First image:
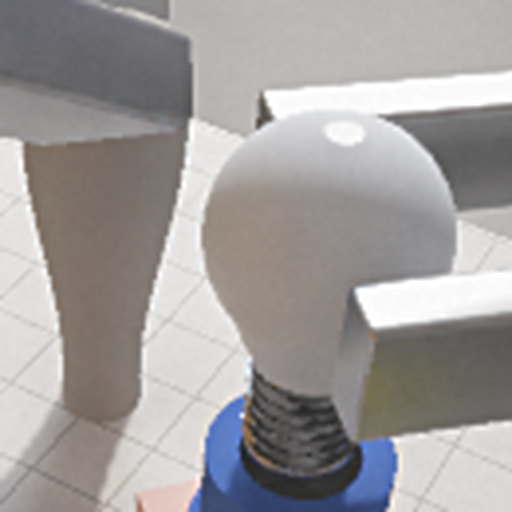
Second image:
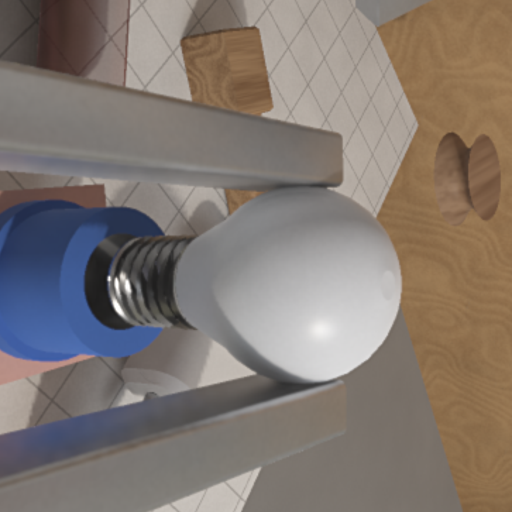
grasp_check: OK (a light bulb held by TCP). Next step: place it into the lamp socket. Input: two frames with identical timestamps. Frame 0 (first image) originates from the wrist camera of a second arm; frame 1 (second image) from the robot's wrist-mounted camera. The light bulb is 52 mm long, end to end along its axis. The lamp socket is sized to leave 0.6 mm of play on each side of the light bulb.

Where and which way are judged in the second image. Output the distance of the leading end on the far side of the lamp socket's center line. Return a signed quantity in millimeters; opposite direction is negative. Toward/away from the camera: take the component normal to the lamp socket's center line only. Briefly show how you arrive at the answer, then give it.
The second image: leading end at [140, 281], lamp socket at [123, 281]
The first image: leading end at [298, 436], lamp socket at [301, 452]
Let g be the gap along the axis, d the offset away from the second image's camera, and s the offset downward in the second image
s ≈ -0.1 mm
In the second image it looks 3.1 mm out along the axis: 0.68 g + 0.74 d = 3.1
In the first image it looks 2.1 mm out along the axis: 0.68 g - 0.24 d + 0.69 s = 2.1
Solving: g = 3.5 mm, d = 1.0 mm
Final answer: 1.0

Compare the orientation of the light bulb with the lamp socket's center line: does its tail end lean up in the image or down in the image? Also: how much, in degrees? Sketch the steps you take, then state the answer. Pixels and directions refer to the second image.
Leading end at [140, 281]
50 mm back along its center line: [374, 285]
If it were straight, that would be at [374, 285]
The difference has a component of 0.0 px up in the image
At about 6.52 px/mm, that's 0.0 / 6.52 = 0.0 mm
Its tail end leans asin(0.0 / 50) = 0° that way
Final answer: 0°

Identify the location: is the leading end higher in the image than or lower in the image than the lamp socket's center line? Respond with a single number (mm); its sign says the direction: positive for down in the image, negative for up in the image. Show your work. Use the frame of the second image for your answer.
Leading end at [140, 281], lamp socket at [123, 281]
Gap along the axis ≈ 3.6 mm
Pushed straight in, it lands at [126, 281]
Its miss has a component of 0.6 px up in the image
Scale that way ≈ 5.34 px/mm
Offset = 0.6 / 5.34 = 0.1 mm
Final answer: -0.1
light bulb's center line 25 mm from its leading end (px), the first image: [318, 306]
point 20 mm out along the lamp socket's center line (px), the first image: [317, 352]
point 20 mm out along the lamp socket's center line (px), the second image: [204, 283]
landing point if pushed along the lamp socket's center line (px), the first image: [295, 453]

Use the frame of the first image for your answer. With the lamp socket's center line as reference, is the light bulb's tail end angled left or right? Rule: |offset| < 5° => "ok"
ok
